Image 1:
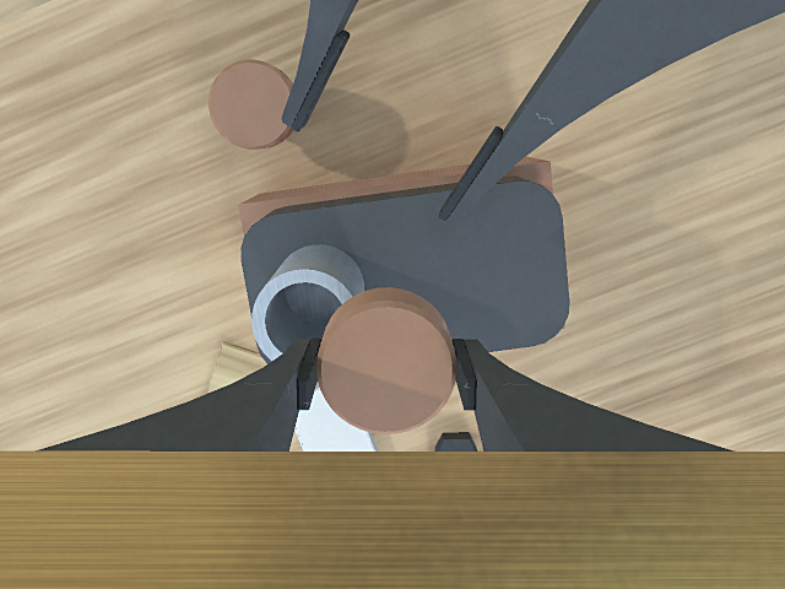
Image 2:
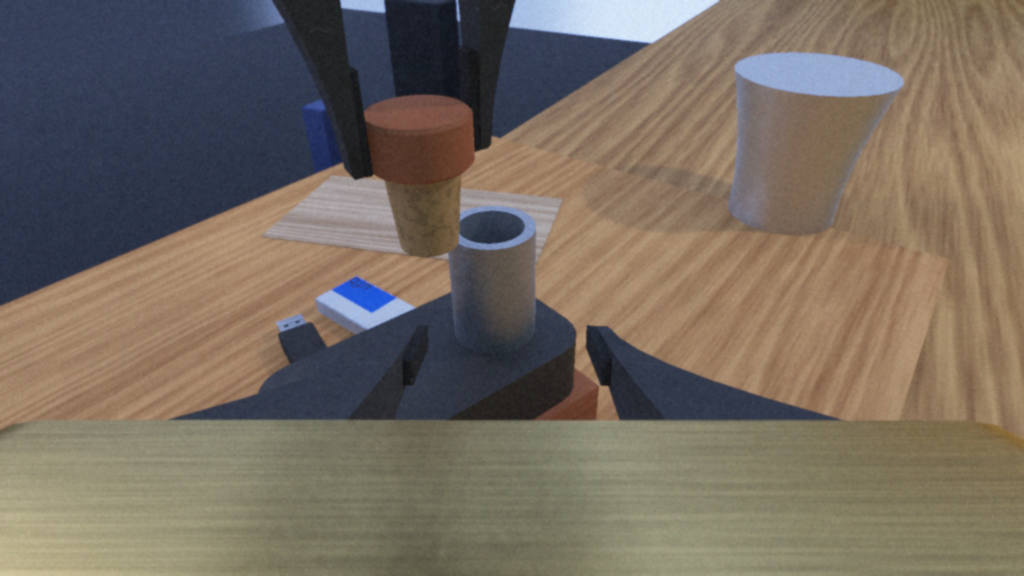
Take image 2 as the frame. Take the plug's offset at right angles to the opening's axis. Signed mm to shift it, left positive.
-17.3 mm

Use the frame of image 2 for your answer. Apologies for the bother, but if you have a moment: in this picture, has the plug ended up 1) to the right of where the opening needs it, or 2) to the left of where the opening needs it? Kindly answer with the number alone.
2

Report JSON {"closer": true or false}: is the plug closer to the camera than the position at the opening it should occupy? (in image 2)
{"closer": true}

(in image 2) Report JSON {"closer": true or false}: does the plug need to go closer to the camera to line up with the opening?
{"closer": false}

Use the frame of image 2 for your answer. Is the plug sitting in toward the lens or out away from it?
in
